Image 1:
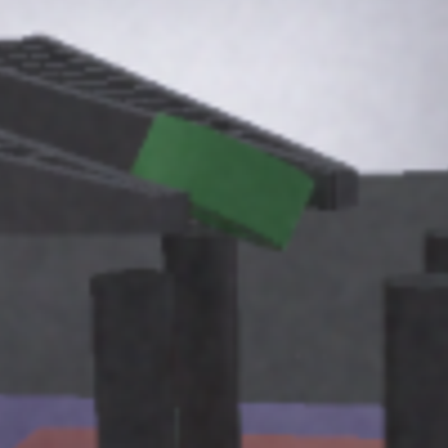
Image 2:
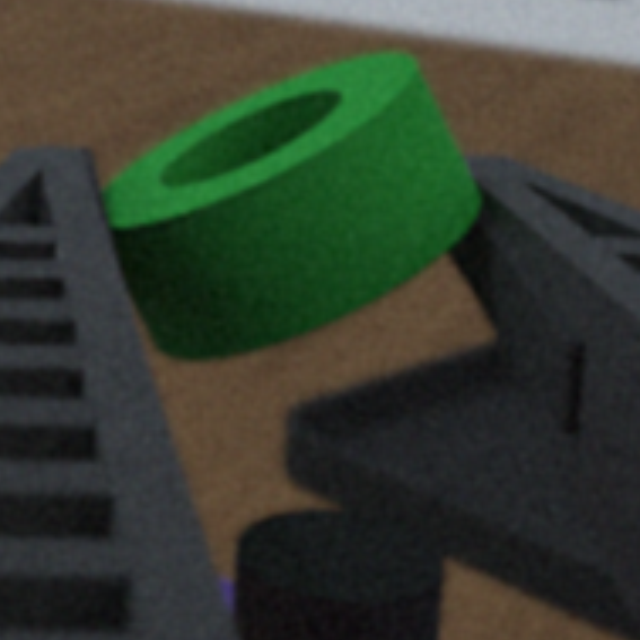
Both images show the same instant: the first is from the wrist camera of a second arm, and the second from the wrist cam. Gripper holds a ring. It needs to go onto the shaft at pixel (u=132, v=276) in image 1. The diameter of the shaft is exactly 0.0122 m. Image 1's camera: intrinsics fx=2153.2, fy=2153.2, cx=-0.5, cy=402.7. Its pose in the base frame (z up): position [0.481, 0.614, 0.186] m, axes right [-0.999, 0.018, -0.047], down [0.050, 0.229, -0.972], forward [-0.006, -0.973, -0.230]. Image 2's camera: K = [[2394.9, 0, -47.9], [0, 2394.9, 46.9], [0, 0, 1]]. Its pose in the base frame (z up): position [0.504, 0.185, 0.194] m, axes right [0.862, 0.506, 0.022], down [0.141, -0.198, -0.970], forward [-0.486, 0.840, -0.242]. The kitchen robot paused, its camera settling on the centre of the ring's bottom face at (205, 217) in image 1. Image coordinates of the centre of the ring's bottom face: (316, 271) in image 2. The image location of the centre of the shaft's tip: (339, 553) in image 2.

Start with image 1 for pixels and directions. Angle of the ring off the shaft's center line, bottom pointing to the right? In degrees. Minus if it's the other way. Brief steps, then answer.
Bottom at (205, 217)
10 mm back along its center line: (235, 150)
If it were straight, that would be at (203, 144)
The difference has a component of 32.0 px to the right
At about 7.44 px/mm, that's 32.0 / 7.44 = 4.3 mm
Its top leans asin(4.3 / 10) = 25° that way, so its bottom points to the left
So: -25
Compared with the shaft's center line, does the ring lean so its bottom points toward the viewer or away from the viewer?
toward
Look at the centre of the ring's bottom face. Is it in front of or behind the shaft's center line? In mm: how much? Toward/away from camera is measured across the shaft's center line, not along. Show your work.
Image 1: bottom at (205, 217), shaft at (132, 276)
Image 2: bottom at (316, 271), shaft at (339, 553)
Let g be the gap along the axis, d the offset away from image 1's camera, and s the offset to the right in image 1
s ≈ 10.5 mm
In image 1 it looks 7.6 mm out along the axis: 0.98 g + 0.17 d = 7.6
In image 2 it looks 17.7 mm out along the axis: 0.9 g - 0.39 d + 0.18 s = 17.7
Solving: g = 10.6 mm, d = -16.2 mm
So: in front, 16.2 mm
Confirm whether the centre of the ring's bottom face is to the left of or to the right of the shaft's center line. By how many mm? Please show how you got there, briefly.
Bottom at (205, 217), shaft at (132, 276)
Gap along the axis ≈ 10.6 mm
Pushed straight on, it lands at (207, 294)
Its miss has a component of 74.6 px to the right
Scale that way ≈ 7.13 px/mm
Offset = 74.6 / 7.13 = 10.5 mm
So: right, 10.5 mm
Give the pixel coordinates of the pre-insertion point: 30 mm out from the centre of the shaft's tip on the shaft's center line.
(125, 67)
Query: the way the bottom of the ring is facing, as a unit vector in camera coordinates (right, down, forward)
[-0.40, 0.91, 0.03]
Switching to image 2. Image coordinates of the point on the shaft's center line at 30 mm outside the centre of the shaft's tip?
(373, 55)
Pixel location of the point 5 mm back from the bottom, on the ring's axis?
(283, 204)
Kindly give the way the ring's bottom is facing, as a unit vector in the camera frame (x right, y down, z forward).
[0.45, 0.88, 0.14]
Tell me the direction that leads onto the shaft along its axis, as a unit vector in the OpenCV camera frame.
[-0.02, 0.97, 0.24]
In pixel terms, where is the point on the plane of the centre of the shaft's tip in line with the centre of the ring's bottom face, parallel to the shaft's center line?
(307, 423)
